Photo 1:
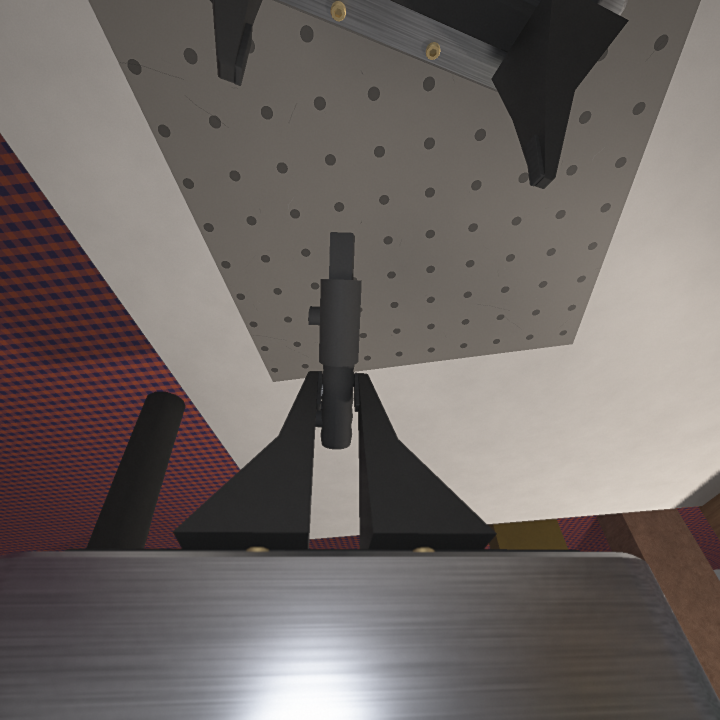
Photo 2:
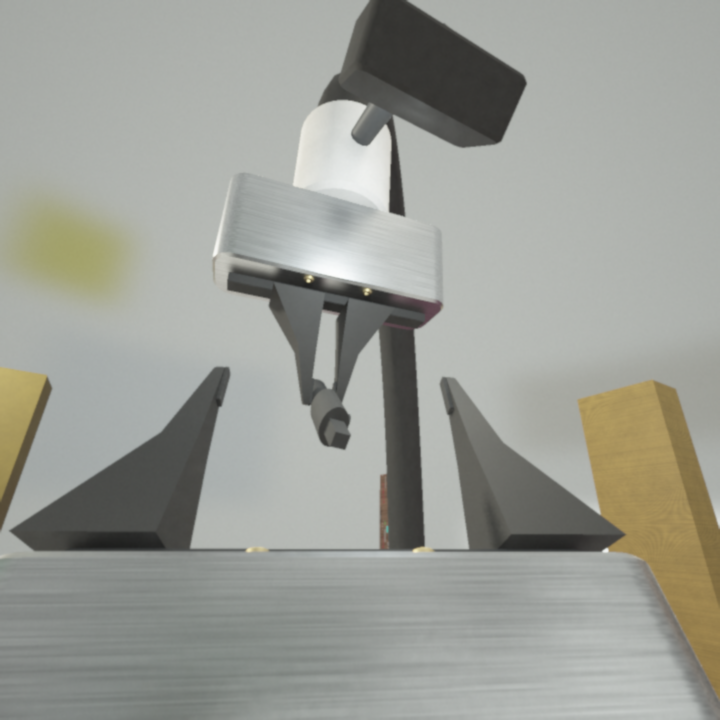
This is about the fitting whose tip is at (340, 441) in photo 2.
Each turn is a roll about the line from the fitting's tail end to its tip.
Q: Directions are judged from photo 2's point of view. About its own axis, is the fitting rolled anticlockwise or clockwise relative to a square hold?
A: Clockwise
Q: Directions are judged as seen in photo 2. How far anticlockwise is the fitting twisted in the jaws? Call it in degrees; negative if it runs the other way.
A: -8
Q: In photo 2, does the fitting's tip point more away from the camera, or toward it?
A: Toward
